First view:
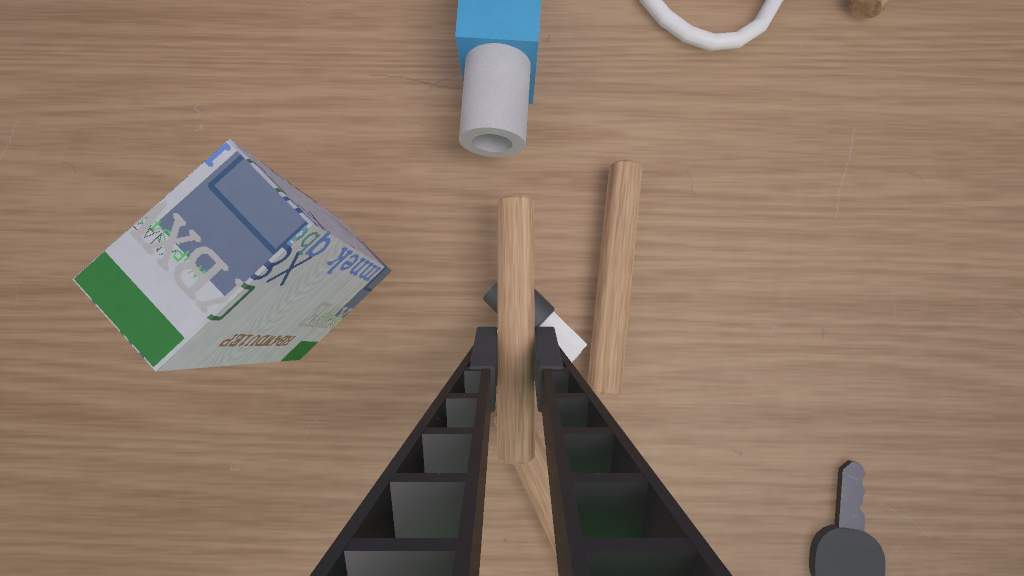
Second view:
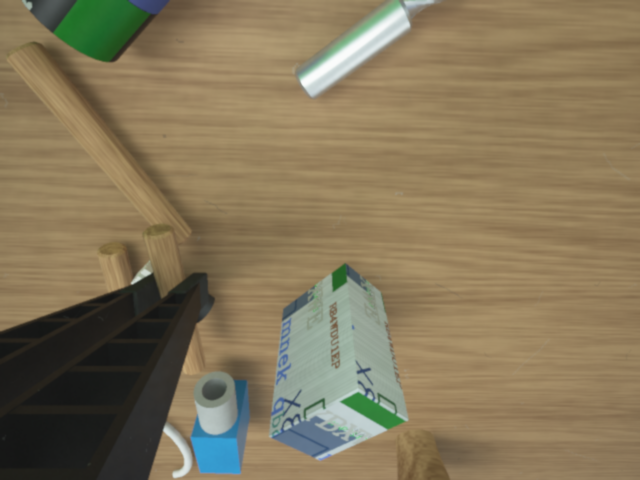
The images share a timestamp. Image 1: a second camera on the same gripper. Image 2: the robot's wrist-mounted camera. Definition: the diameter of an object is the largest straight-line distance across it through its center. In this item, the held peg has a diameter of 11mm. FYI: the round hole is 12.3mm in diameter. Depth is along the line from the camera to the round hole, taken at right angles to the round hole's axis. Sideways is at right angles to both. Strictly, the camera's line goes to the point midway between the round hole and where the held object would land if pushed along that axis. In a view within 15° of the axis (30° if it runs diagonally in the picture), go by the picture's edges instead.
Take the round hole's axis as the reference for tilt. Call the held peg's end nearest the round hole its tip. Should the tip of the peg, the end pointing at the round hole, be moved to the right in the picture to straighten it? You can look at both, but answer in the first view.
Yes
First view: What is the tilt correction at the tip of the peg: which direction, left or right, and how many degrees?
Right, 3.8°
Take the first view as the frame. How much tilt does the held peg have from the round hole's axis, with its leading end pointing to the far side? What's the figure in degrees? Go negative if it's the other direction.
-2.8
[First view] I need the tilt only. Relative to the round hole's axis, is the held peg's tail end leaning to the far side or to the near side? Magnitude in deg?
2.8° to the far side
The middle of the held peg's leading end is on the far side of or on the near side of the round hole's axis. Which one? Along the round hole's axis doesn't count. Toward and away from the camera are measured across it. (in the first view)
far side
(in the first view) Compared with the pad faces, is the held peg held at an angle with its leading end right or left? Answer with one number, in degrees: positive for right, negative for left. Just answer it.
0.0
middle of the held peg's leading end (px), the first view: [515, 198]
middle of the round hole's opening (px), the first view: [492, 143]
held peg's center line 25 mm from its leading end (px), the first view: [515, 281]
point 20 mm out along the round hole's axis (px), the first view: [487, 207]
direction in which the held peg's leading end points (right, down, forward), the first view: [0.00, -1.00, 0.07]
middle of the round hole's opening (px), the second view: [214, 388]
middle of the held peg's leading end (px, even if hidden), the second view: [194, 366]
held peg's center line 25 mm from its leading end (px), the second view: [184, 329]
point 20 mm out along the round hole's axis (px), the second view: [210, 364]
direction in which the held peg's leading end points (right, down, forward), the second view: [-0.01, 0.85, 0.53]
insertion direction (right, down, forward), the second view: [-0.08, 0.82, 0.57]
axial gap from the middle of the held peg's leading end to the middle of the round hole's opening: 16.5 mm
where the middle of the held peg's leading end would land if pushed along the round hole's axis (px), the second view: [198, 386]
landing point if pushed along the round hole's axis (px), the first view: [519, 146]
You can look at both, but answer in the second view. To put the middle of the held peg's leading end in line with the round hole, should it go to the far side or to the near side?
near side
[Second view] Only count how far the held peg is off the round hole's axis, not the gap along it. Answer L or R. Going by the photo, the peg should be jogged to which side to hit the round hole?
R
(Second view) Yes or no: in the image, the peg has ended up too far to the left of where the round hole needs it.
Yes
